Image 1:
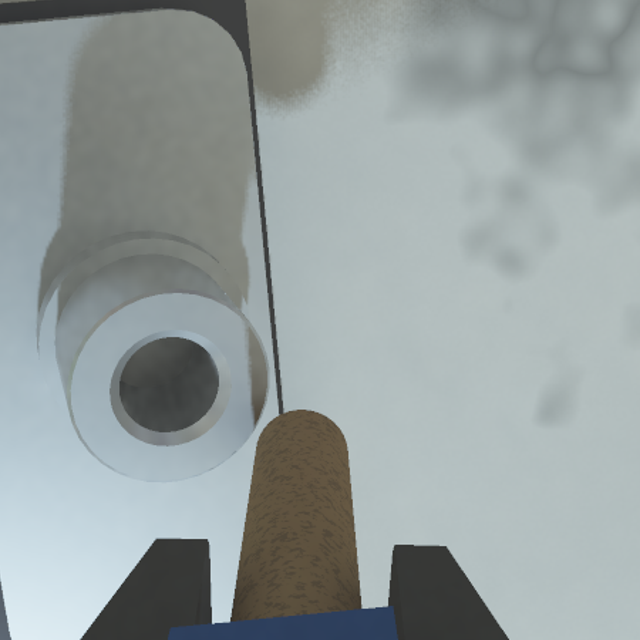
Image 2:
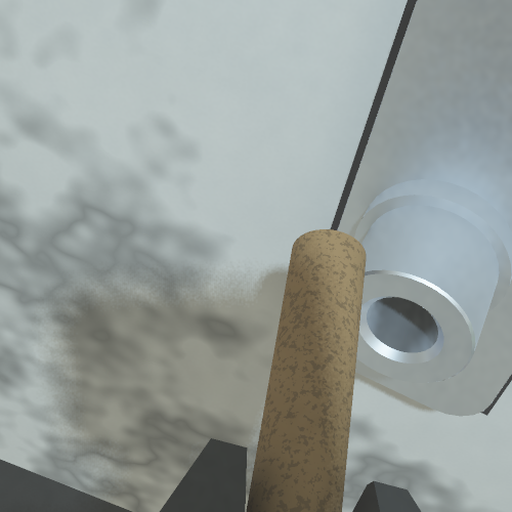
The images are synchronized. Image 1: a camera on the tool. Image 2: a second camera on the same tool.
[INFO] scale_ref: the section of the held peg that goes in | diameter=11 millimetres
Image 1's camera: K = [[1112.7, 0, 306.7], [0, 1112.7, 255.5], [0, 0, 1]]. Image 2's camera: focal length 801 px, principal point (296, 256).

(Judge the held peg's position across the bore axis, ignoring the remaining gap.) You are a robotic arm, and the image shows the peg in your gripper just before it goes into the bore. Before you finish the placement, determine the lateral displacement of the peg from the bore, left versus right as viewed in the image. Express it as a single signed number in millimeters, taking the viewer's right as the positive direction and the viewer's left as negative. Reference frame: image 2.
-15 mm
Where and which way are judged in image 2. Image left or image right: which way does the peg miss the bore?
Image left
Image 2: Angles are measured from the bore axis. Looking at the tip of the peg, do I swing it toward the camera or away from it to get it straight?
Away
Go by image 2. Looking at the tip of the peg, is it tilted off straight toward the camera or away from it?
Toward
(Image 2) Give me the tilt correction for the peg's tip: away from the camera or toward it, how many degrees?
Away from the camera, 5°
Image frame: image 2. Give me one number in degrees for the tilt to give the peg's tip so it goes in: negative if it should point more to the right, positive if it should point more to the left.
-17°
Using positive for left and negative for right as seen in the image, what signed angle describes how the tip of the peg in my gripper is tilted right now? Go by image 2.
17°
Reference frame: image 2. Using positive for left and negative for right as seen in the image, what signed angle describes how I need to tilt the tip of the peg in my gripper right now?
-17°
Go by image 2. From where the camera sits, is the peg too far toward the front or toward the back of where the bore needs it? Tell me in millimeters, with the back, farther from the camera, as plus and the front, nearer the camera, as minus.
-10 mm
